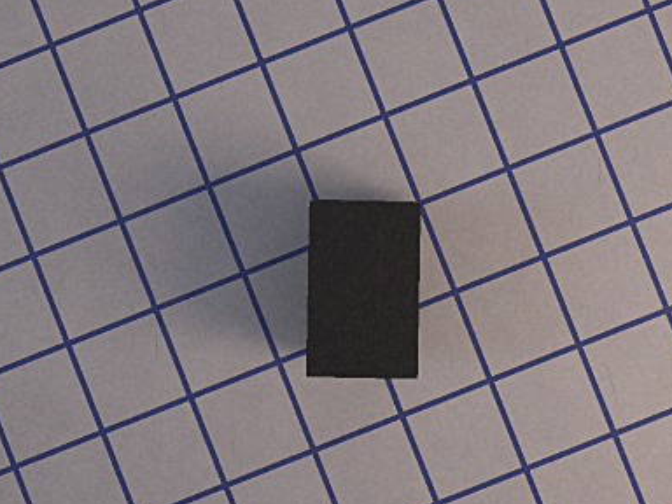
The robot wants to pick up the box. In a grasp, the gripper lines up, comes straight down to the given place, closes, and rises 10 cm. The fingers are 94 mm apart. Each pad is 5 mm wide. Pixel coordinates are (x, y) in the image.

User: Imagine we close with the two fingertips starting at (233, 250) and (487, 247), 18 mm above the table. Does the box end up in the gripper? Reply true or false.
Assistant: true
